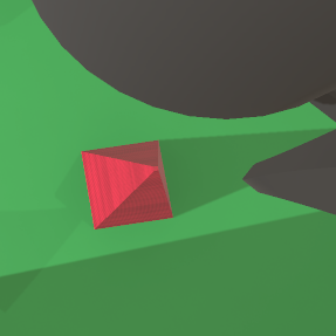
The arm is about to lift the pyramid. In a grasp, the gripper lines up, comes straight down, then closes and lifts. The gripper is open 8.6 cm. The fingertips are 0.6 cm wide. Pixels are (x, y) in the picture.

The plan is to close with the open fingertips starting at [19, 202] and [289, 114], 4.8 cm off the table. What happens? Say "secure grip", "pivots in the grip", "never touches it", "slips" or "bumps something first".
never touches it
